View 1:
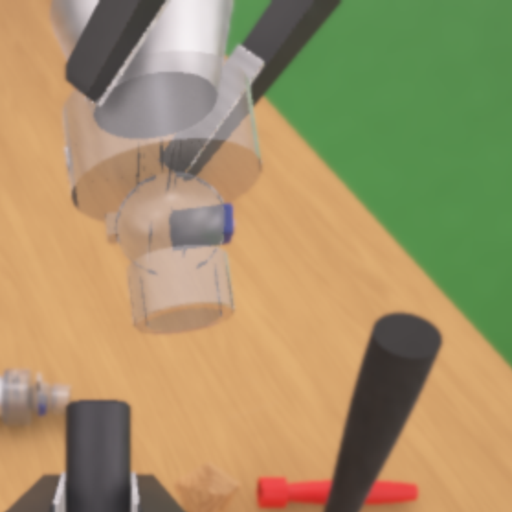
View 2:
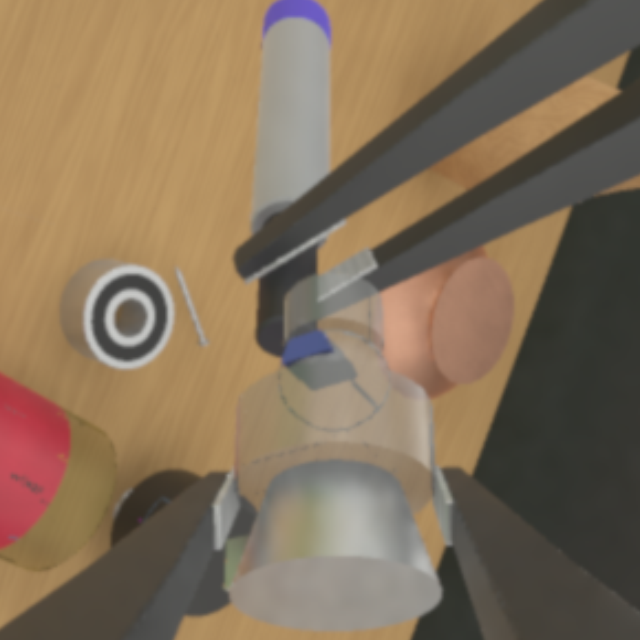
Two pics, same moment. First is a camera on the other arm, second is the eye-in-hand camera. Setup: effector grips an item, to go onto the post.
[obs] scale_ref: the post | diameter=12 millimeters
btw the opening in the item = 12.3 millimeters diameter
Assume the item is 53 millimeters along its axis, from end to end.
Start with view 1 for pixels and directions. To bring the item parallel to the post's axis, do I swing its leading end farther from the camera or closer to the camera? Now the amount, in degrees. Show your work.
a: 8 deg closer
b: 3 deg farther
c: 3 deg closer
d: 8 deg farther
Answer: Leading end at [184, 320]
30 mm back along its center line: [159, 140]
If it were straight, that would be at [184, 133]
The difference has a component of 4.9 px farther from the camera
At about 2.65 px/mm, that's 4.9 / 2.65 = 1.8 mm
Its tail end leans asin(1.8 / 30) = 3° that way, so its leading end points closer to the camera
Final answer: b
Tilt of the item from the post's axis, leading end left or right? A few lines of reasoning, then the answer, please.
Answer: Leading end at [184, 320]
30 mm back along its center line: [159, 140]
If it were straight, that would be at [184, 133]
The difference has a component of 23.7 px left
At about 6.17 px/mm, that's 23.7 / 6.17 = 3.8 mm
Its tail end leans asin(3.8 / 30) = 7° that way, so its leading end points right
Final answer: Right
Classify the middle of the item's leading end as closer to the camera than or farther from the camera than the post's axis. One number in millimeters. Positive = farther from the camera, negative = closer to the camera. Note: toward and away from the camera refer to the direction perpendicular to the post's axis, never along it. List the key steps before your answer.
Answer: View 1: leading end at [184, 320], post at [98, 402]
View 2: leading end at [333, 302], post at [286, 340]
Let g be the gap along the axis, d the offset away from view 1's camera, and s the offset to the right in view 1
s ≈ 14.7 mm
In view 1 it looks 13.2 mm out along the axis: 0.99 g - 0.11 d + 0.01 s = 13.2
In view 2 it looks 7.8 mm across the axis (right is positive): -0.86 d - 0.51 s = 7.8
Solving: g = 11.2 mm, d = -17.8 mm
Final answer: -17.8
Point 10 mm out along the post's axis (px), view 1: [98, 347]
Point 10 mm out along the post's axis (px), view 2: [284, 379]
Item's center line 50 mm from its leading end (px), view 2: [335, 579]
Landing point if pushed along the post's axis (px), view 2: [333, 256]
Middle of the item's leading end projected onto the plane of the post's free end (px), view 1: [184, 389]
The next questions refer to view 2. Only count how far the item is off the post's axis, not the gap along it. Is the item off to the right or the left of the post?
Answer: It's off to the right.
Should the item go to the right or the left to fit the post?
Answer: It should go to the left.
